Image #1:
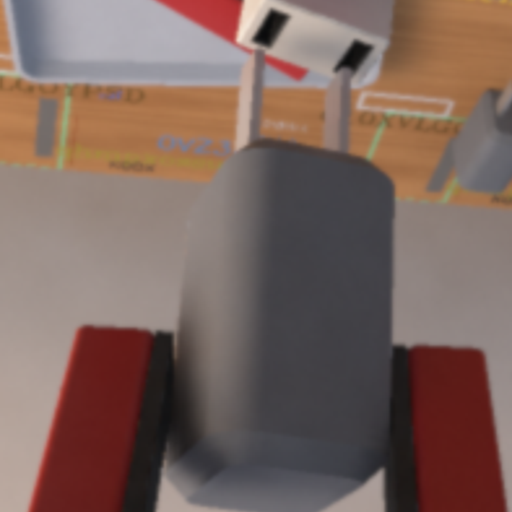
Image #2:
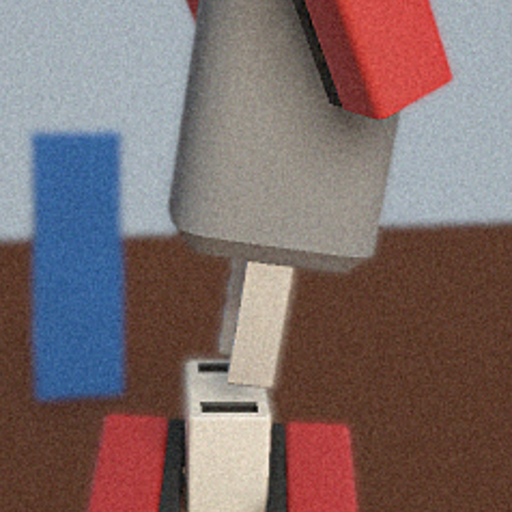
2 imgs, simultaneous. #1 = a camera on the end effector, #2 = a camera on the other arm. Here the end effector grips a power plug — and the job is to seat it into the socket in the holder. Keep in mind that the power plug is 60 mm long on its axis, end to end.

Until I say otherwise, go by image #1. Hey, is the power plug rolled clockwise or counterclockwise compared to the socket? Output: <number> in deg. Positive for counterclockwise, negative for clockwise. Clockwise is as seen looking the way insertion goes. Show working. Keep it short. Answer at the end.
Across its tip, its midline runs from (248, 56) to (343, 77)
Matched to the socket, that would run from (249, 55) to (343, 78)
So it's rolled about 2° counterclockwise
So: +2
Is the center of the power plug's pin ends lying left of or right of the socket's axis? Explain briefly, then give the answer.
Tip at (296, 67), socket at (312, 44)
Gap along the axis ≈ 3.1 mm
Pushed straight in, it lands at (299, 50)
Its miss has a component of 12.2 px left
Scale that way ≈ 7.08 px/mm
Offset = 12.2 / 7.08 = 1.7 mm
So: left
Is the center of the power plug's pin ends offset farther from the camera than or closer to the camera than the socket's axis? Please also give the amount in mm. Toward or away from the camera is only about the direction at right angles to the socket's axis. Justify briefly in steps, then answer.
Image #1: tip at (296, 67), socket at (312, 44)
Image #2: tip at (243, 370), socket at (226, 386)
Let g be the gap along the axis, d the offset away from image #1's camera, and s the offset to the right in image #1
s ≈ -1.7 mm
In image #1 it looks 3.5 mm out along the axis: 0.75 g + 0.66 d = 3.5
In image #2 it looks 2.3 mm across the axis (right is positive): 0.93 d - 0.37 s = 2.3
Solving: g = 3.1 mm, d = 1.8 mm
So: farther, 1.8 mm
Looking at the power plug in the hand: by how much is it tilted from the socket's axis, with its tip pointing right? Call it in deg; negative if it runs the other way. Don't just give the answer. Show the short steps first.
Tip at (296, 67)
50 mm back along its center line: (276, 414)
If it were straight, that would be at (250, 384)
The difference has a component of 30.9 px right
At about 8.26 px/mm, that's 30.9 / 8.26 = 3.7 mm
Its back end leans asin(3.7 / 50) = 4° that way, so its tip points left
So: -4
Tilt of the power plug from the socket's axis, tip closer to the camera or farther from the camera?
closer
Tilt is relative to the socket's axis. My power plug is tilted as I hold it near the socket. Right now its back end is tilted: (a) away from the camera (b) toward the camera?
a
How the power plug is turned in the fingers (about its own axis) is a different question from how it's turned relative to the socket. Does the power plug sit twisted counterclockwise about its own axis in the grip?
no
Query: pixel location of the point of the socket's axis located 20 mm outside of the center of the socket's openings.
(296, 156)
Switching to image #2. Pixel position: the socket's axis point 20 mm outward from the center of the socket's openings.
(230, 257)
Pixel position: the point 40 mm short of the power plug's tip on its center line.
(291, 93)
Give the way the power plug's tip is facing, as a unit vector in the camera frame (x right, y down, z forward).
[-0.16, 0.97, 0.20]
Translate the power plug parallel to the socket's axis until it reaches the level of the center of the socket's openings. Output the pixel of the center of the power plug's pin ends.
(242, 390)
